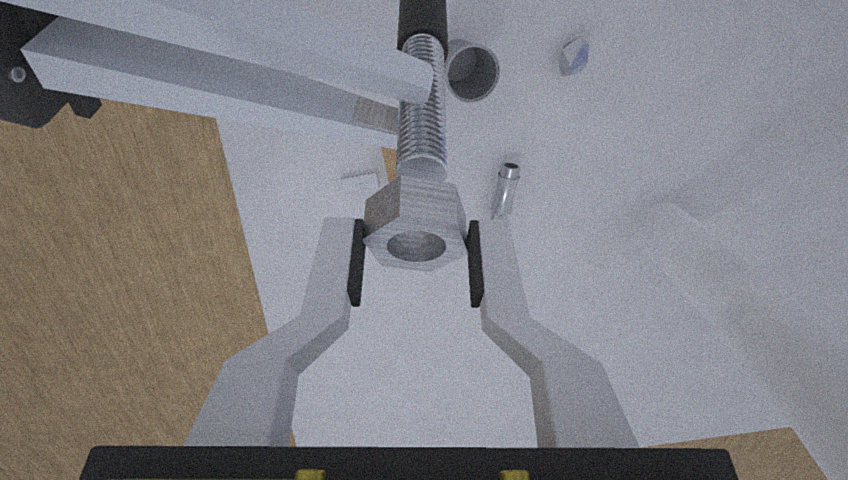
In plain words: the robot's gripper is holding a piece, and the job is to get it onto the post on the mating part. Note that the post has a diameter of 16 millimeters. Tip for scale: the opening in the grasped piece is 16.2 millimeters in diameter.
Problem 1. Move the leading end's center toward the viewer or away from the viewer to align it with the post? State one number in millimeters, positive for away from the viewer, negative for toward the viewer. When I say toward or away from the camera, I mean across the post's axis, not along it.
-2.4
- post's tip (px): (421, 174)
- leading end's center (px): (417, 207)
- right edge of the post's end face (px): (446, 174)
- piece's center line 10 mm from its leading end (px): (416, 236)
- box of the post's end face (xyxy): [397, 157, 446, 189]
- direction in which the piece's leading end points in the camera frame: [0.00, -0.84, 0.54]
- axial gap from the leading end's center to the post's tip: 10.3 mm
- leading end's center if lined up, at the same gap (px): (421, 202)
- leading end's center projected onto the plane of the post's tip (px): (417, 179)
